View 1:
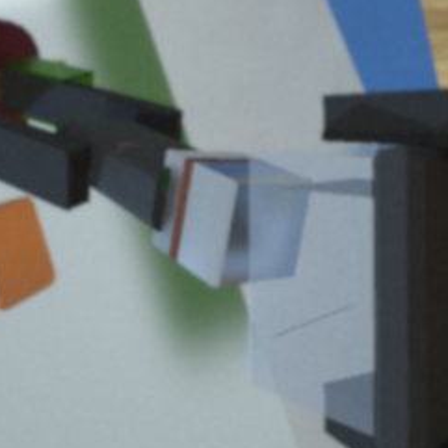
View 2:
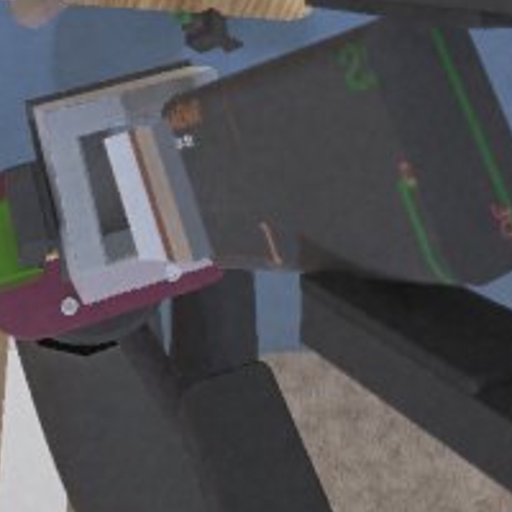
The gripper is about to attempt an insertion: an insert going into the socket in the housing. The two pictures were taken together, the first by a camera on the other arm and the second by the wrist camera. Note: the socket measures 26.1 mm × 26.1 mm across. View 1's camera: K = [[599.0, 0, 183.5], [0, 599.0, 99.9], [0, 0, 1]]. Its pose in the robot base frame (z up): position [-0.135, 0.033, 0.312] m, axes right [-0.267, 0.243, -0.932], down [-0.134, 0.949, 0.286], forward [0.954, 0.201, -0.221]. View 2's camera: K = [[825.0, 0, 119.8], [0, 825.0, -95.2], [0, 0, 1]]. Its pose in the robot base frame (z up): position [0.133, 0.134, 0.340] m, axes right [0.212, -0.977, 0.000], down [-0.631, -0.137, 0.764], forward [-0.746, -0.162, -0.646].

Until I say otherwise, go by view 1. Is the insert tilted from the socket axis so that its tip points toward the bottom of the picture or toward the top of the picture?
Down
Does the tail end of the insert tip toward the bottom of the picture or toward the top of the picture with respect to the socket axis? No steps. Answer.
Up
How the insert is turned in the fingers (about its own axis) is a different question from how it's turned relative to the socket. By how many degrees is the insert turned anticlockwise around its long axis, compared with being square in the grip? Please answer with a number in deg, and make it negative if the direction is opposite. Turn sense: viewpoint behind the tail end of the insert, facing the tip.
+14
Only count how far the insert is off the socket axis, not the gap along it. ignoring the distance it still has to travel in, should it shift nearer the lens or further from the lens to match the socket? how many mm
nearer the lens, 1.6 mm
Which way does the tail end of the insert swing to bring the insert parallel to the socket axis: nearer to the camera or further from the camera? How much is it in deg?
Nearer, 5°
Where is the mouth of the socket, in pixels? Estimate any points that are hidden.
[314, 249]
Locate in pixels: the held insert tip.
[267, 232]
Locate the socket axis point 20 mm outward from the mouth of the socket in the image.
[237, 234]
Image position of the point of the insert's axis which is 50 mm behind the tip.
[147, 169]
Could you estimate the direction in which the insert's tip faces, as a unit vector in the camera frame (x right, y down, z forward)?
[0.56, 0.18, -0.81]
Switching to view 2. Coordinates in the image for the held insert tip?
[170, 179]
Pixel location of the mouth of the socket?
[152, 181]
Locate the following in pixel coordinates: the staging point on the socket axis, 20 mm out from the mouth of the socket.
[176, 196]
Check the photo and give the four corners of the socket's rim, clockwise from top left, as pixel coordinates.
[80, 136], [194, 105], [224, 226], [108, 261]
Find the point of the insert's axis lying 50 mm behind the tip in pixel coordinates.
[304, 158]
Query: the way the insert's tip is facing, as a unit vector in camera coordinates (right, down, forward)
[-0.34, 0.35, 0.87]
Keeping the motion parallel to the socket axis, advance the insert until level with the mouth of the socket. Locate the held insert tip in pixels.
[155, 170]
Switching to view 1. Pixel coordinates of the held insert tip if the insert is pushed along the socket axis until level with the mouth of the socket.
[320, 242]
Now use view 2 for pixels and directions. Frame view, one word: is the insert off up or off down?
up
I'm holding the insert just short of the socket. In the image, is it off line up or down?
up
